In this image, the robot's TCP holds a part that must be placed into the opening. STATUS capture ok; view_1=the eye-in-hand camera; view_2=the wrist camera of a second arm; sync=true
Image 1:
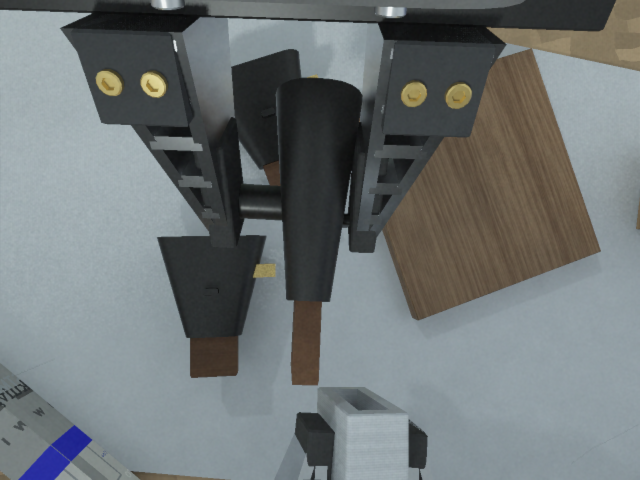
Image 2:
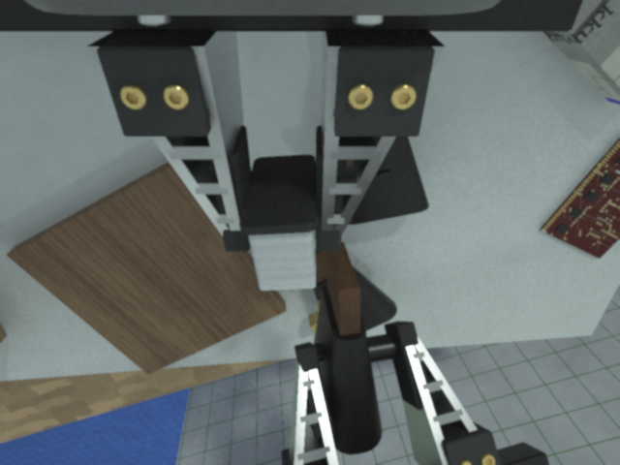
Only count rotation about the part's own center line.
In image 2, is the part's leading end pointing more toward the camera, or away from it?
Toward

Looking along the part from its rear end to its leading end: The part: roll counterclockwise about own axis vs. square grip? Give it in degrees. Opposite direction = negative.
5
